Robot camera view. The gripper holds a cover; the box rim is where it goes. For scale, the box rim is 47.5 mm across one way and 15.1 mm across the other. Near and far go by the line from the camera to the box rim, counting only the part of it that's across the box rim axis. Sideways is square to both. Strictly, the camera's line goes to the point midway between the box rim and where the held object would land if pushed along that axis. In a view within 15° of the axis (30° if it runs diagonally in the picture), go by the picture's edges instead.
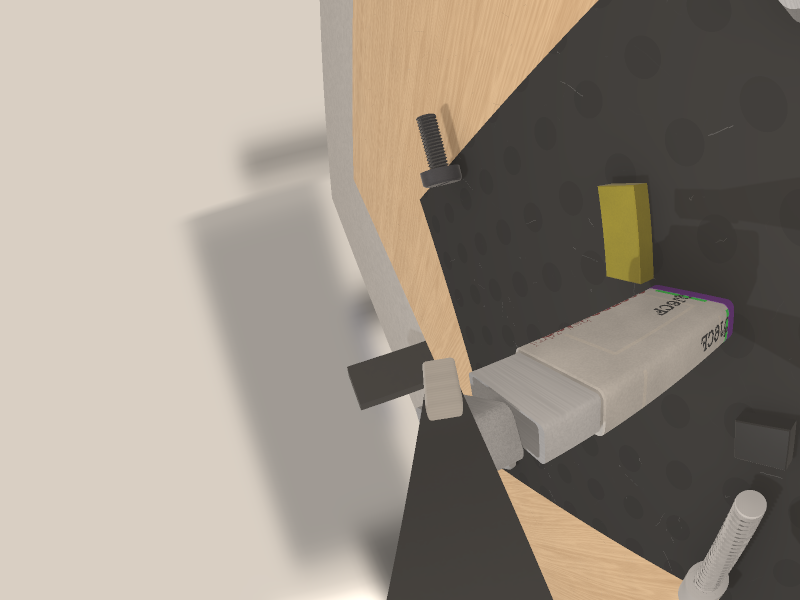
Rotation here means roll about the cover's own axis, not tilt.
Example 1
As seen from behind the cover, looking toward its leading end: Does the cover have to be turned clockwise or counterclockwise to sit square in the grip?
clockwise
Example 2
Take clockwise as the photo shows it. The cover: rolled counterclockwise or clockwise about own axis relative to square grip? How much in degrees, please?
counterclockwise, 28 degrees
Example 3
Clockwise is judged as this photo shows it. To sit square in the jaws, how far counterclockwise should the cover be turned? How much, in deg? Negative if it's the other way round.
-28
